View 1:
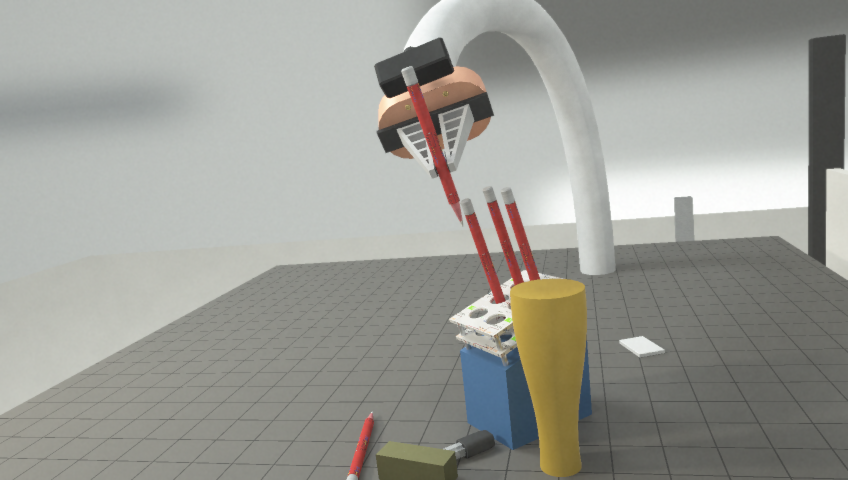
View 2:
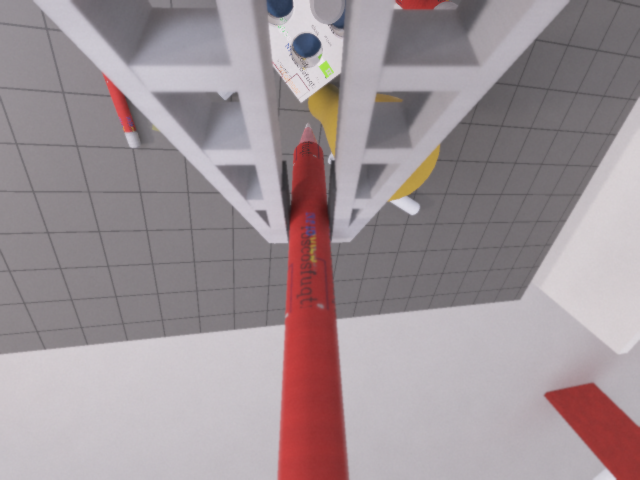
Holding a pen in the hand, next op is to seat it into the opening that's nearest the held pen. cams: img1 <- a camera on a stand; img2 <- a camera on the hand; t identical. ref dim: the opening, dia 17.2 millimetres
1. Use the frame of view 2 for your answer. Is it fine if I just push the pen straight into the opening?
Yes. It's lined up and straight, so push it straight in.
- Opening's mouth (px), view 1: [496, 318]
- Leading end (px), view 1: [463, 226]
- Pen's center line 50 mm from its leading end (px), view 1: [442, 169]
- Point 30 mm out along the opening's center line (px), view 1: [485, 287]
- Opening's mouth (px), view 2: [307, 51]
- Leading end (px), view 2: [308, 123]
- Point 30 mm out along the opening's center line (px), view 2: [307, 68]
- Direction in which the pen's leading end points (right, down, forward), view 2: [-0.03, -0.69, 0.73]
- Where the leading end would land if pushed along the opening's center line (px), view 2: [307, 53]
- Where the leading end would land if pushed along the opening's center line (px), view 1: [496, 319]
